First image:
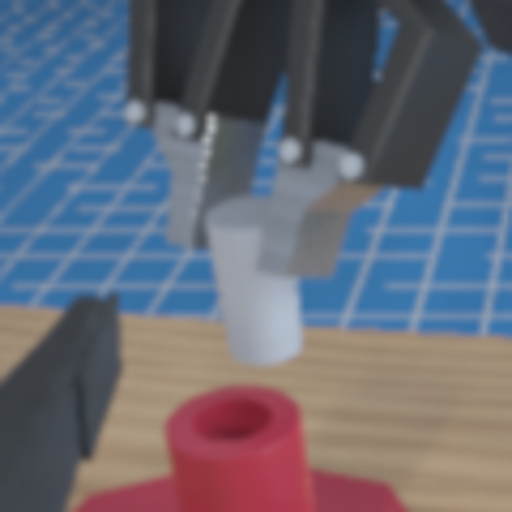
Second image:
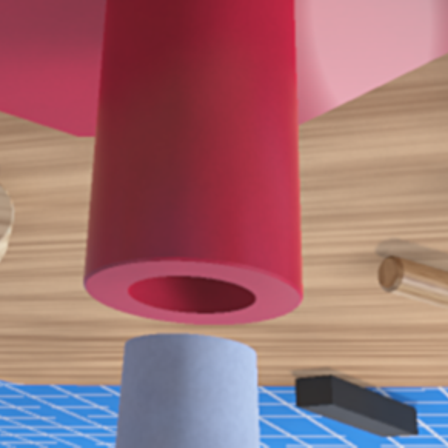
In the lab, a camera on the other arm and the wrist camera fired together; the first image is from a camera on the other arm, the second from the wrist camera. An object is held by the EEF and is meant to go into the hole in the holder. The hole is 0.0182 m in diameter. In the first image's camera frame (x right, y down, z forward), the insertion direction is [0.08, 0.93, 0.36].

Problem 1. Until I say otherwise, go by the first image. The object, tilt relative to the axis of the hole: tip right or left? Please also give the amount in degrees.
0°

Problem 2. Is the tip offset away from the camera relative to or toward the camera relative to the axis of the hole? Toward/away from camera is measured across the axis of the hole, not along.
Away

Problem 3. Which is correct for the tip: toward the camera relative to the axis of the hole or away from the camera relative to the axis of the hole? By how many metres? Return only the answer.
0.011 m away

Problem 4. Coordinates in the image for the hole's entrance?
[232, 419]

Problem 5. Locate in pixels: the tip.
[265, 346]

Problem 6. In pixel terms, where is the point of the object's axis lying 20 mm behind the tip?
[254, 266]

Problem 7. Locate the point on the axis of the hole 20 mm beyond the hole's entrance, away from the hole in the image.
[220, 340]

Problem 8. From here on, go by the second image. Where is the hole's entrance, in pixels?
[191, 295]

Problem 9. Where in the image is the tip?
[189, 350]

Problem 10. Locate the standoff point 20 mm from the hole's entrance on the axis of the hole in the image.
[187, 446]

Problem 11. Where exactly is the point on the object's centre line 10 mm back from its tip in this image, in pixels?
[187, 436]

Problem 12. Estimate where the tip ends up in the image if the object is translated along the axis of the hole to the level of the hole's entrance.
[192, 263]

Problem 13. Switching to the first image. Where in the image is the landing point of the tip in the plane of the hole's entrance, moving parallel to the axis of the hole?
[271, 389]

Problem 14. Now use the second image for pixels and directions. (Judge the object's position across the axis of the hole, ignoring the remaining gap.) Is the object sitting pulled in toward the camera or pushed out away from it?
Pulled in toward the camera, 14 mm.
